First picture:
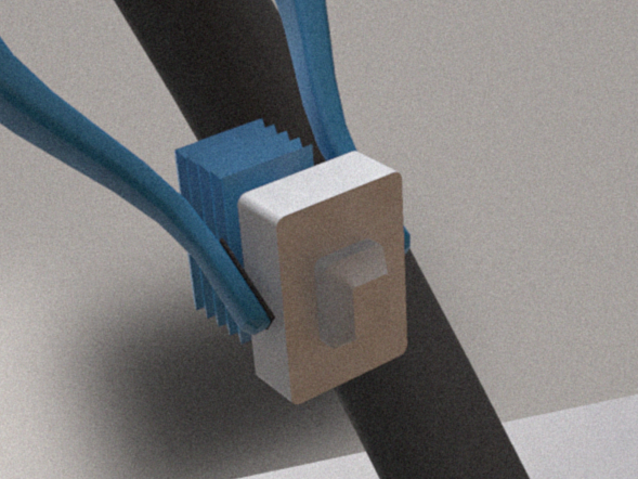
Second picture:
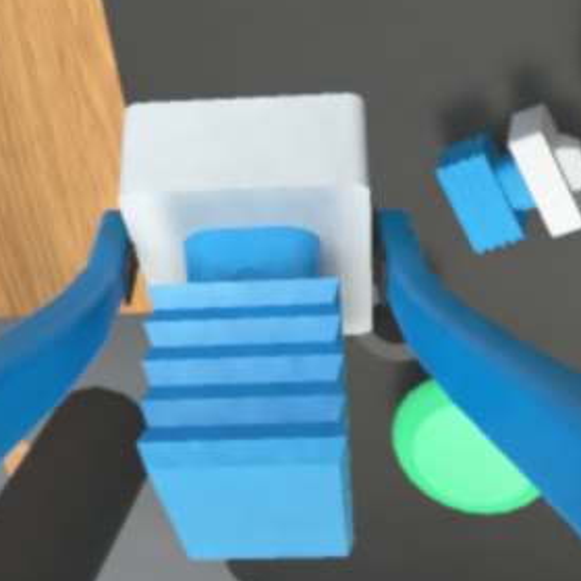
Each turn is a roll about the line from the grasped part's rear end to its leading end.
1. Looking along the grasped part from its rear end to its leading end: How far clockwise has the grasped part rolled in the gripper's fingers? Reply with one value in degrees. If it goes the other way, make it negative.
-4.8
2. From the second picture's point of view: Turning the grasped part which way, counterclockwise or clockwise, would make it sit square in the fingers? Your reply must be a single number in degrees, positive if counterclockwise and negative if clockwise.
-4.8
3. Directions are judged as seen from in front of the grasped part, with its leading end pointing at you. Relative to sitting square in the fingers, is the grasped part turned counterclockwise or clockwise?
Clockwise
